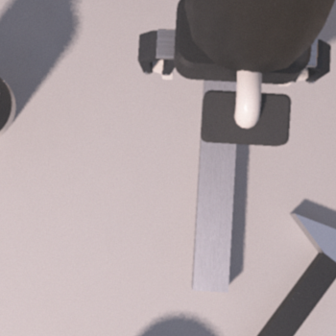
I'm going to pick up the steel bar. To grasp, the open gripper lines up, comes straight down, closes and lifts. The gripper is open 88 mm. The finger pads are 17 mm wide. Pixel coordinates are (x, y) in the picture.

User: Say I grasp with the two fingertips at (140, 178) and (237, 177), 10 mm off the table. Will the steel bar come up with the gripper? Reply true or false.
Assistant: true
